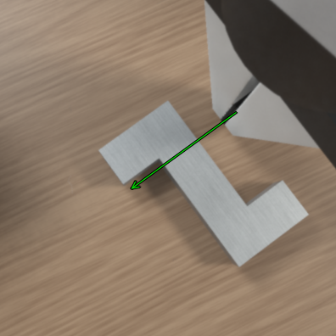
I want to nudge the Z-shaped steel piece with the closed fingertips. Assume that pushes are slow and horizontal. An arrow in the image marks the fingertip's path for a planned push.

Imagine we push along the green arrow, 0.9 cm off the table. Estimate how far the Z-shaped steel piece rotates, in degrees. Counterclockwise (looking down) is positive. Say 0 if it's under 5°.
46

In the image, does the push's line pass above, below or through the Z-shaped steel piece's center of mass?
Above it

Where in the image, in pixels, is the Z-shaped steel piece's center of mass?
[201, 183]

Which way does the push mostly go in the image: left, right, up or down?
left

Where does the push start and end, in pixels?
From [236, 112] to [132, 188]
